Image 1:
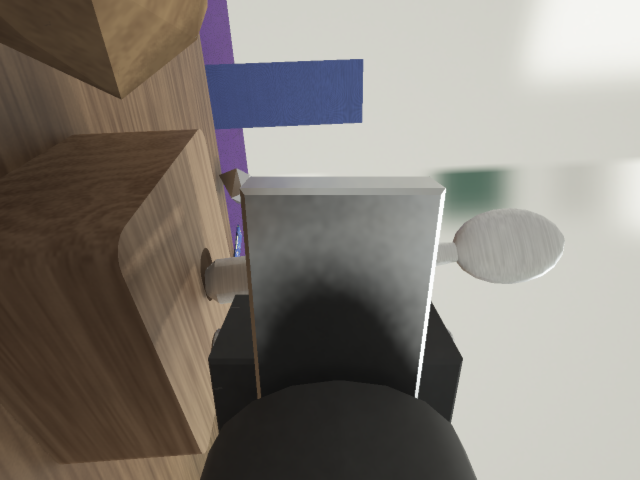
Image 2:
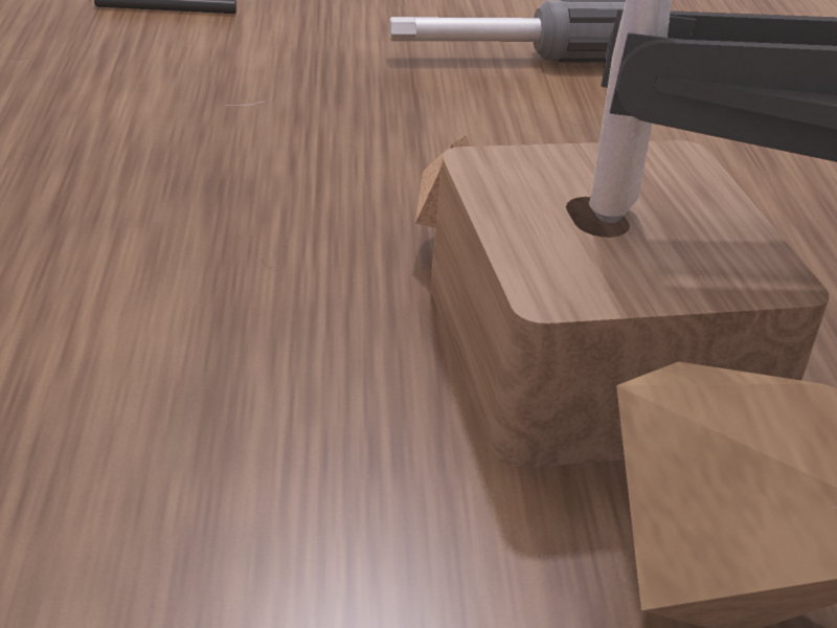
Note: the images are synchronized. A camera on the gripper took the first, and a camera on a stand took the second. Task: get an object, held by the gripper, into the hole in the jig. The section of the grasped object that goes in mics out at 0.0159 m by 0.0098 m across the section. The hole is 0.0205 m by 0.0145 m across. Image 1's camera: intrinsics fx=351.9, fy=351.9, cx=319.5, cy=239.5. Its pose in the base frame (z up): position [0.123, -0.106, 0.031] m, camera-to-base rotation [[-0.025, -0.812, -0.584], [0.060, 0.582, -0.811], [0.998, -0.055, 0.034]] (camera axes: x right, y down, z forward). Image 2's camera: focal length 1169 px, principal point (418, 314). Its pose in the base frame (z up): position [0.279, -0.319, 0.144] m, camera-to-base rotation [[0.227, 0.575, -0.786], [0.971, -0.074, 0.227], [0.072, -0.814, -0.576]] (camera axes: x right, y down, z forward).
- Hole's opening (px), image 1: (208, 274)
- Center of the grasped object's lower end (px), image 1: (207, 282)
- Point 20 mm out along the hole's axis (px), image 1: (263, 271)
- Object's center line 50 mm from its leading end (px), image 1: (347, 265)
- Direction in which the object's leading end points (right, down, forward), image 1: [-0.99, 0.12, -0.04]
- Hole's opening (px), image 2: (597, 216)
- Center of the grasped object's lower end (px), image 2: (611, 213)
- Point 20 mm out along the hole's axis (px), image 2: (610, 146)
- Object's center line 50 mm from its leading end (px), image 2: (643, 32)
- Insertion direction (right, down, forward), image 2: [-0.07, 0.81, 0.58]
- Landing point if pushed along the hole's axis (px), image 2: (611, 214)
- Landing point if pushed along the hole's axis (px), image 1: (206, 282)

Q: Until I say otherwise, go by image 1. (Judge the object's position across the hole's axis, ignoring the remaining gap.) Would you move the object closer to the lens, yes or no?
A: No

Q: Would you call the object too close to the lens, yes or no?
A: Yes

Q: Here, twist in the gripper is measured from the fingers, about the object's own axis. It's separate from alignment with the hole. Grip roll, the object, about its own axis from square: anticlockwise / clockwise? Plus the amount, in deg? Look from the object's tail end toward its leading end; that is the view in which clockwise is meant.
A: Clockwise, 32°

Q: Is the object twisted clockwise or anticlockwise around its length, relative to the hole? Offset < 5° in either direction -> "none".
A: Clockwise

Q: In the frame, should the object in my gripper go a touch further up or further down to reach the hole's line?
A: up

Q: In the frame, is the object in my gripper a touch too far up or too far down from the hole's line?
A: down
